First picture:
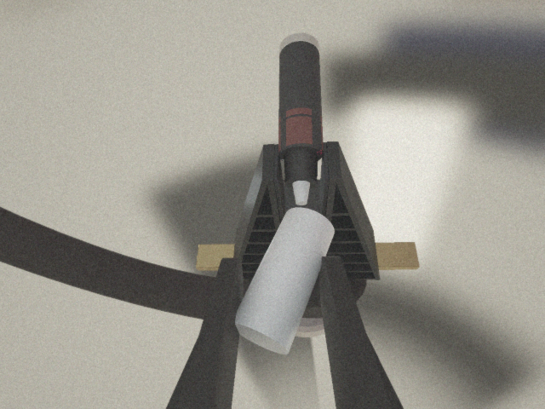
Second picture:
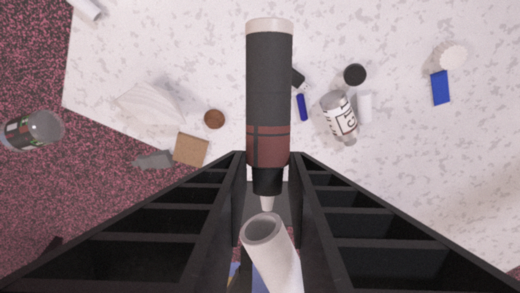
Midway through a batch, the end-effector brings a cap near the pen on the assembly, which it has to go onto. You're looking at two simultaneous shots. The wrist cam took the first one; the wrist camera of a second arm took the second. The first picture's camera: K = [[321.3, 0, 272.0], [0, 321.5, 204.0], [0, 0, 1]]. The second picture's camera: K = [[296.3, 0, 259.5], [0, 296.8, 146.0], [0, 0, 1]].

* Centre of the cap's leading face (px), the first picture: [309, 223]
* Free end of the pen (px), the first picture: [301, 203]
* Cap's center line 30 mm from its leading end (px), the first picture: [268, 317]
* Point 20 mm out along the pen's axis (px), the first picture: [302, 270]
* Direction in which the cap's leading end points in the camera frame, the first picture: [0.41, -0.75, 0.52]
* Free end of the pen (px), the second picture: [267, 209]
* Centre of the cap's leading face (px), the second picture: [260, 227]
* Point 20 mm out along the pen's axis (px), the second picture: [266, 263]
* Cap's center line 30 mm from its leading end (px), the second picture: [288, 283]
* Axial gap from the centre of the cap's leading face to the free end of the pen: 0.0061 m
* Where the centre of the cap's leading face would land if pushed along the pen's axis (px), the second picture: [260, 210]
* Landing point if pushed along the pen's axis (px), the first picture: [309, 204]
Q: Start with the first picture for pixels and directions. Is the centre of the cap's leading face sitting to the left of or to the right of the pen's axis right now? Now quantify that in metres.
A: Right, 0.0023 m
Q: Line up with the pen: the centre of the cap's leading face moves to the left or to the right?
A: Left
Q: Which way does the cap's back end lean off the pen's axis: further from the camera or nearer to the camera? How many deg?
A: Nearer, 17.4 degrees
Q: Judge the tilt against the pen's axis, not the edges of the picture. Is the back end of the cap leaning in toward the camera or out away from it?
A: toward
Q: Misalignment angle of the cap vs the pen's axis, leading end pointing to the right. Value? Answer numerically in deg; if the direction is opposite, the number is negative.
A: 21.4
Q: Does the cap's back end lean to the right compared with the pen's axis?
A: No
